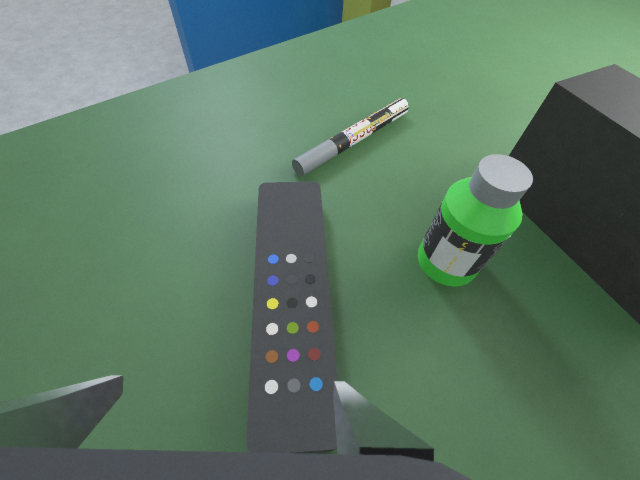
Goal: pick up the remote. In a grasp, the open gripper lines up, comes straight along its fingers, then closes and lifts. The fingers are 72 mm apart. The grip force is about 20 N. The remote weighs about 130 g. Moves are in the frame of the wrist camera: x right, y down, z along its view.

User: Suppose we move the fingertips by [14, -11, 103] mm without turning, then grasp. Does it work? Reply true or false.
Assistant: true
